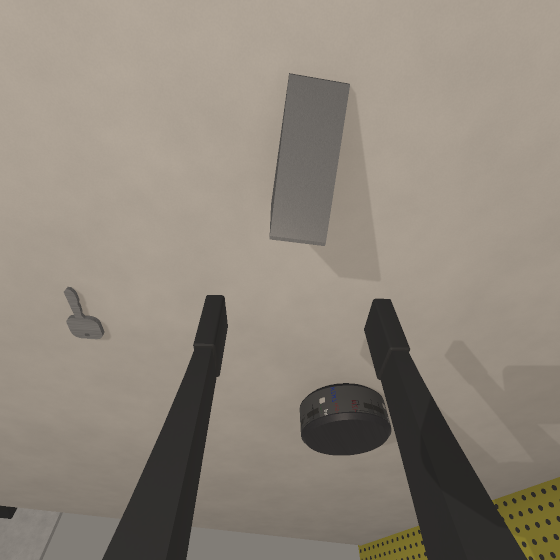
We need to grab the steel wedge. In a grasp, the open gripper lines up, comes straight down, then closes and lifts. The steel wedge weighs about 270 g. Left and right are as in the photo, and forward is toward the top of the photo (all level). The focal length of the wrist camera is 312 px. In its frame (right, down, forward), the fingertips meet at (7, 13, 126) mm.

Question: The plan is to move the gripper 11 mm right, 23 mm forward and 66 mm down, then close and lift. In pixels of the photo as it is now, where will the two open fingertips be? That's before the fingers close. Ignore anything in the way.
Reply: (260, 188) and (370, 191)

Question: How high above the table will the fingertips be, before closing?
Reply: 10 mm

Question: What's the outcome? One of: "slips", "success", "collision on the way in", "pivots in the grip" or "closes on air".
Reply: success

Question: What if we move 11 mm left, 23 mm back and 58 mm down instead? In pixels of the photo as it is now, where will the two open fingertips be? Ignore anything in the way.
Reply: (225, 268) and (321, 270)

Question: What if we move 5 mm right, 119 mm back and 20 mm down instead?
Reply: (256, 411) and (337, 412)

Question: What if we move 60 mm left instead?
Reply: (77, 311) and (219, 314)
